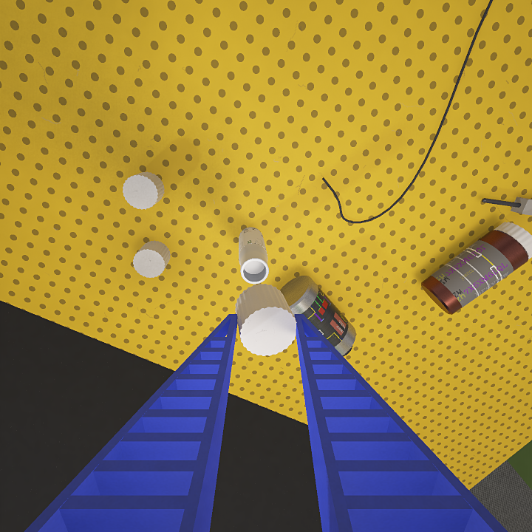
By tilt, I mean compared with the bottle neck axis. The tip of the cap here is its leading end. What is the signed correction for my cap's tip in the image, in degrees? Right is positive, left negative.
6°
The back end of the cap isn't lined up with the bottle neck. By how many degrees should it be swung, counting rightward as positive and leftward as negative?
-6°
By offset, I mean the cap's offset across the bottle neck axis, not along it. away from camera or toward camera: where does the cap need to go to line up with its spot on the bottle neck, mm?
away from camera, 6.1 mm
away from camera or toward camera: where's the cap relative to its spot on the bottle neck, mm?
toward camera, 6.1 mm
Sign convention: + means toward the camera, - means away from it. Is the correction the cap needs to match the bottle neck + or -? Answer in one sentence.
The correction is -.
